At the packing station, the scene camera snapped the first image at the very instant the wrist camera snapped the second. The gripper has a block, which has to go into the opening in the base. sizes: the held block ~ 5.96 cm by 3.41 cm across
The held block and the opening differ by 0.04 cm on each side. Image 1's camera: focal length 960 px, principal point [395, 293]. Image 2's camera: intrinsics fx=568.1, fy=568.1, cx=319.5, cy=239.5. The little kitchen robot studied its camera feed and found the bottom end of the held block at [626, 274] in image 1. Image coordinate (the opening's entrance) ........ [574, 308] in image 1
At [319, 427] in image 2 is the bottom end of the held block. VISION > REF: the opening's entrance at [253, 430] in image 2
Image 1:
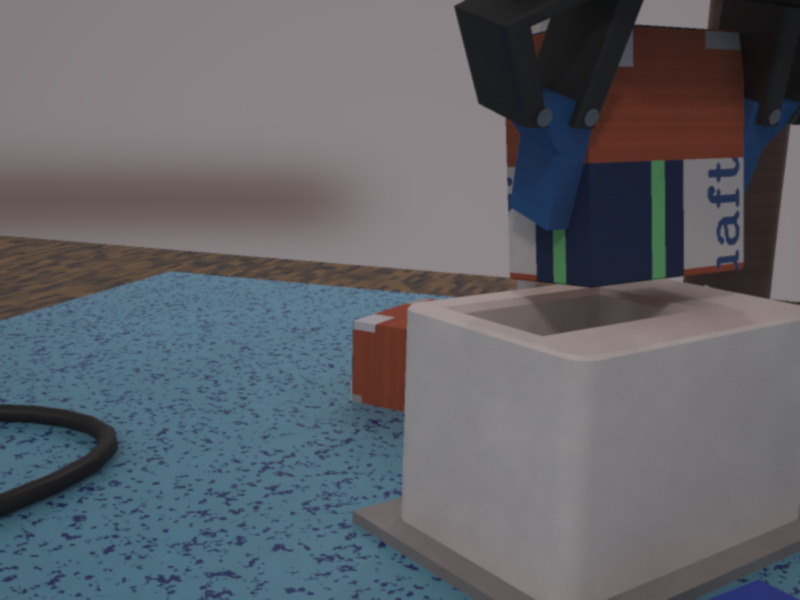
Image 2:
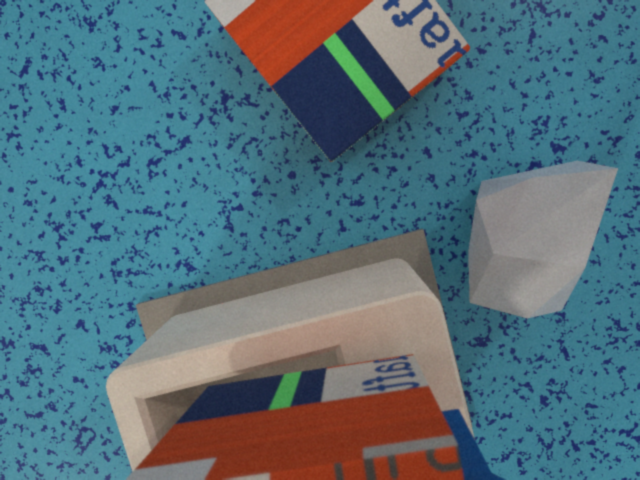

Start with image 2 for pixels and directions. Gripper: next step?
Swing the block's tail end 3° right and 5° away from the camera, pivoting on its leading end. Turn it 5° counterclockwise, as seen from its tail end. Move the block 19 mm left and 8 mm away from the camera. Then guide it straight in.

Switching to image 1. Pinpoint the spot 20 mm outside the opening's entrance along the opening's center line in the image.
[579, 237]

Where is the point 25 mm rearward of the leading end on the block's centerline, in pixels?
[625, 188]

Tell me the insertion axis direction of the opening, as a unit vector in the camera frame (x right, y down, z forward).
[-0.03, 0.98, 0.20]

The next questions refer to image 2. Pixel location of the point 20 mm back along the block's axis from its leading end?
[315, 455]

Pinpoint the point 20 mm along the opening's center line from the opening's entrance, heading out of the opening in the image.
[243, 464]

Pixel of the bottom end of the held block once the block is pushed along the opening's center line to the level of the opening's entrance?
[320, 415]

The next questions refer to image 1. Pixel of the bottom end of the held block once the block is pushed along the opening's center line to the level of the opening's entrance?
[624, 301]
